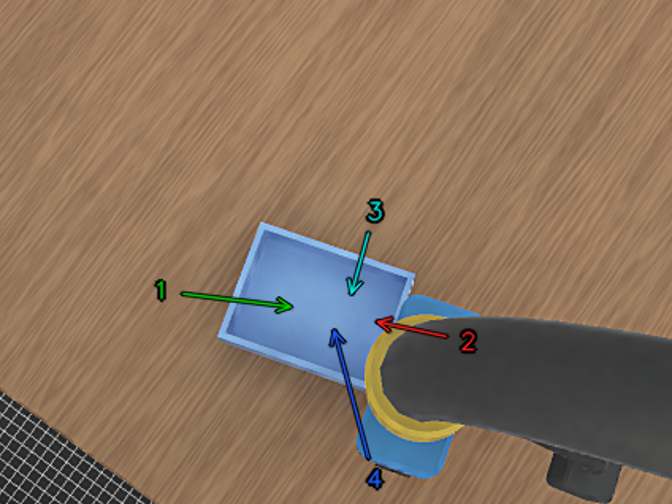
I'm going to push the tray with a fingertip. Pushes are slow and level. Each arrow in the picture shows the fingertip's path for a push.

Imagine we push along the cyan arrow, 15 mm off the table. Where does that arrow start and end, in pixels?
From (368, 232) to (351, 293)

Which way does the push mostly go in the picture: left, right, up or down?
down

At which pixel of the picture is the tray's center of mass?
(318, 309)

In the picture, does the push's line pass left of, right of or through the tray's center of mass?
Right of it

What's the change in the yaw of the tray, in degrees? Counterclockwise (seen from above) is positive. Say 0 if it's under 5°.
-12
